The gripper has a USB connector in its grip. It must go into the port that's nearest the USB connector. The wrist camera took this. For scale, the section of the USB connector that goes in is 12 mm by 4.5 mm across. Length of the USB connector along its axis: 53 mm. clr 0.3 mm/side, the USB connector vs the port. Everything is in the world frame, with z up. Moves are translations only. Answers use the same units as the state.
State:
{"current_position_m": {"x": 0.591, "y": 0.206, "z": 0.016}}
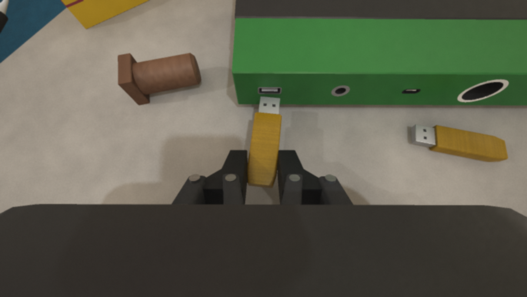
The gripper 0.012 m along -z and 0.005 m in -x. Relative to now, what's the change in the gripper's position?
{"x": -0.005, "y": 0.000, "z": -0.012}
